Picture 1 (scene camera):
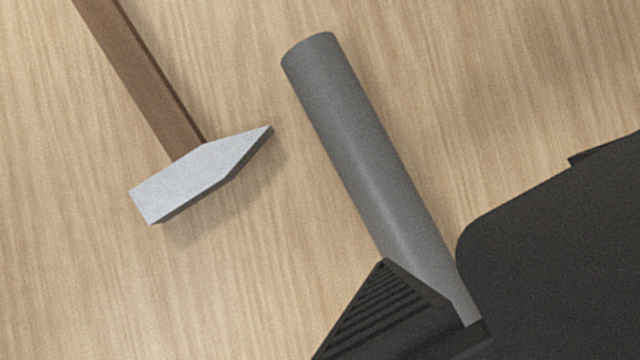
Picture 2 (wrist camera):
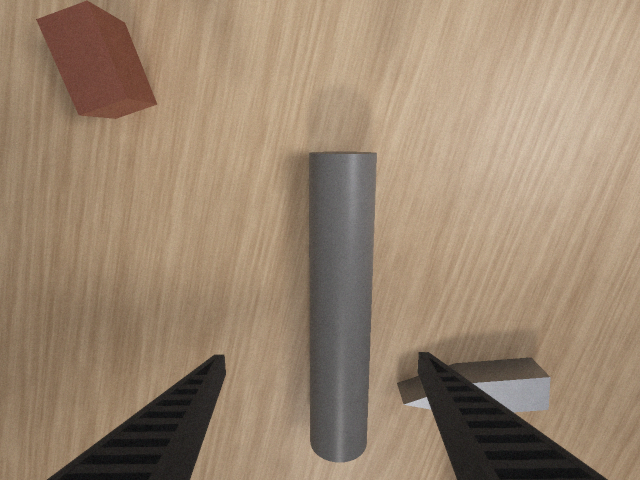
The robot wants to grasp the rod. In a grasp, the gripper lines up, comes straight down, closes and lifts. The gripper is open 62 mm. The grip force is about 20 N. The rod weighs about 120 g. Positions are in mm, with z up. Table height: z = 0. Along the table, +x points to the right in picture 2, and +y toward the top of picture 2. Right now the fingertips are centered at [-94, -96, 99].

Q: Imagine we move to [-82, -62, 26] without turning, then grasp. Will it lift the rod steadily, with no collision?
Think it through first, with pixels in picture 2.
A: Open fingertips: [280, 216] and [411, 214]
Their height above the table: 26 mm
Way in: clear.
The fingers overlap it by 6 mm from their tips.
They meet a corner or a slope.
That's too steep for friction to hold.
Answer: No.
